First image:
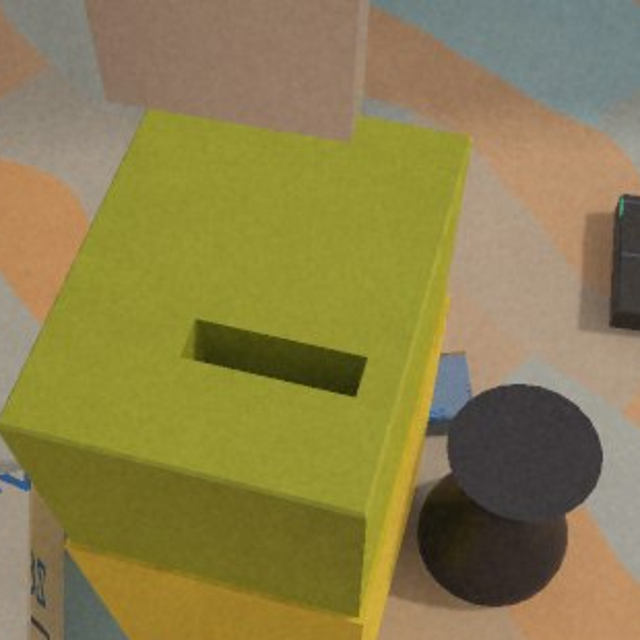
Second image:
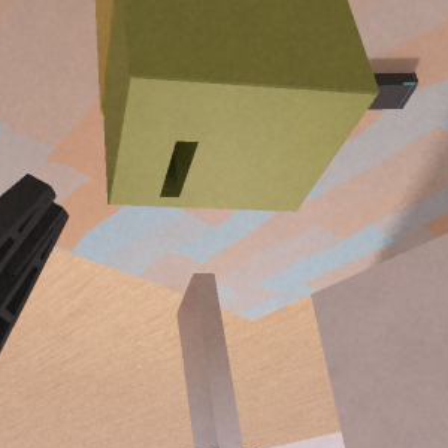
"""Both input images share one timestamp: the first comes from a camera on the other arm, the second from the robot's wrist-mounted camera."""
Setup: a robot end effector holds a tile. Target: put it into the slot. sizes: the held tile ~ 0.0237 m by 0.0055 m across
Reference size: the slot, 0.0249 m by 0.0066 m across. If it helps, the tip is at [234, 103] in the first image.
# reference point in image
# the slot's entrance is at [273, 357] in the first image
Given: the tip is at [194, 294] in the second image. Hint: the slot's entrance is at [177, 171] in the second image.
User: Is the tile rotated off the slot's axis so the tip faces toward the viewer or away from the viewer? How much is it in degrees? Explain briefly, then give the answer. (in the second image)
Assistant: If it were straight, the tile would be seen about 63° from end-on
It's seen about 65° from end-on
Its back end leans 65 - 63 = 2° away from the viewer, so its tip points toward the viewer
=> 2 degrees toward
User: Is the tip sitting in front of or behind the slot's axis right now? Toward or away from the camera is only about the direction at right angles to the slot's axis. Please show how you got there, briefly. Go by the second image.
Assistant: The second image: tip at [194, 294], slot at [177, 171]
The first image: tip at [234, 103], slot at [273, 357]
Let g be the gap along the axis, d the offset away from the second image's camera, and s the offset to the right in the second image
s ≈ 0.4 mm
In the second image it looks 32.4 mm out along the axis: 0.76 g + 0.64 d = 32.4
In the first image it looks -1.2 mm across the axis (right is positive): 1.0 d + 0.07 s = -1.2
Solving: g = 43.7 mm, d = -1.2 mm
=> In front
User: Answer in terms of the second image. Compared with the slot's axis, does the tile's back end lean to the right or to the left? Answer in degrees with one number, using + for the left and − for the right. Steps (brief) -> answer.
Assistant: Tip at [194, 294]
30 mm back along its center line: [209, 401]
If it were straight, that would be at [206, 401]
The difference has a component of 2.9 px to the right
At about 4.07 px/mm, that's 2.9 / 4.07 = 0.7 mm
Its back end leans asin(0.7 / 30) = 1° that way, so its tip points to the left
=> -1
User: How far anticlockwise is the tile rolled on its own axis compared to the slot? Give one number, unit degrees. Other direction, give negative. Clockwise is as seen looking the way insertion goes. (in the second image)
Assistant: 3
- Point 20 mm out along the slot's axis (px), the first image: [264, 263]
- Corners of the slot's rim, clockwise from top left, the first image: [195, 318], [368, 357], [355, 397], [179, 357]
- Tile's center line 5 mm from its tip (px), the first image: [231, 58]
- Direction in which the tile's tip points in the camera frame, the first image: [-0.01, 0.45, 0.89]
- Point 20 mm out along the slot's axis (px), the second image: [184, 225]
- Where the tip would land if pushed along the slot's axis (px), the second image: [178, 168]
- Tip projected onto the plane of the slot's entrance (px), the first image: [264, 354]
